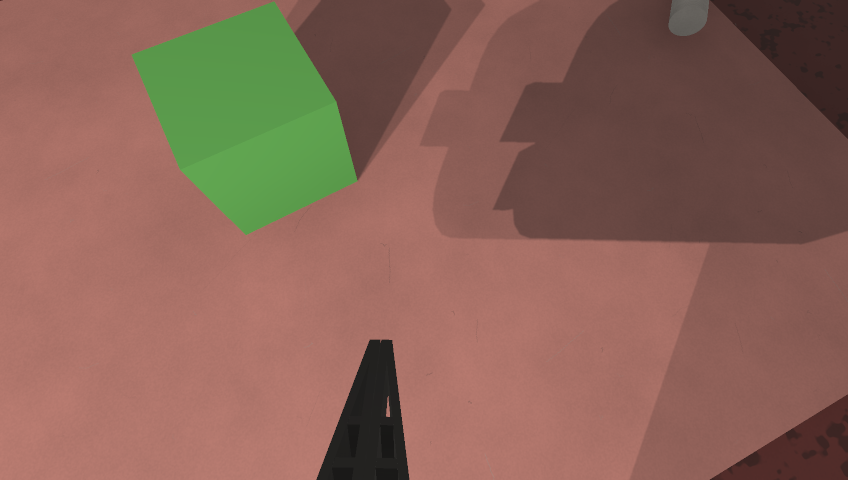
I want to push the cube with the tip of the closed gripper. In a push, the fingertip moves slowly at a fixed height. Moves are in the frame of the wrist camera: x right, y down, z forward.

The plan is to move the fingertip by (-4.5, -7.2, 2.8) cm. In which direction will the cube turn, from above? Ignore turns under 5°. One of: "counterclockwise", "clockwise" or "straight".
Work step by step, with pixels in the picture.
The push goes from (381, 355) to (256, 119).
In the picture, it goes mostly up.
The center of mass is at (259, 126). Projected to the push's height, it's at (242, 96).
The push's line passes through the center of mass.
Pushing up, through the center of mass, slides it with almost no turn.
Answer: straight
